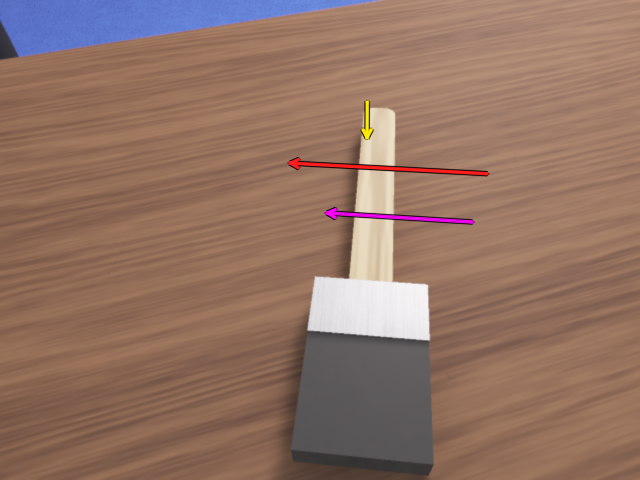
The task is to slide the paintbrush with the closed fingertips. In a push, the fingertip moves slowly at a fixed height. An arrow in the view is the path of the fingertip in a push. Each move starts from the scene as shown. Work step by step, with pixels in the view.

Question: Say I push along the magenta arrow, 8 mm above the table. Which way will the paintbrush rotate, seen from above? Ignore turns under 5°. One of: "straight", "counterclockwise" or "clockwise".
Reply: Center of mass: (370, 279)
Path: (472, 221) to (327, 213)
Looking along the push, its line passes 37 mm right of the center of mass.
Pushing on the right turns it counterclockwise.
Answer: counterclockwise

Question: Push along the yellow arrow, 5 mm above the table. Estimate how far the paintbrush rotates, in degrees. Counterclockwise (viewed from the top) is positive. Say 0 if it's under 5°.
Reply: Center of mass: (370, 279)
Path: (367, 101) to (367, 137)
Looking along the push, its line passes 2 mm right of the center of mass.
That leaves almost no lever to turn it.
Answer: 0
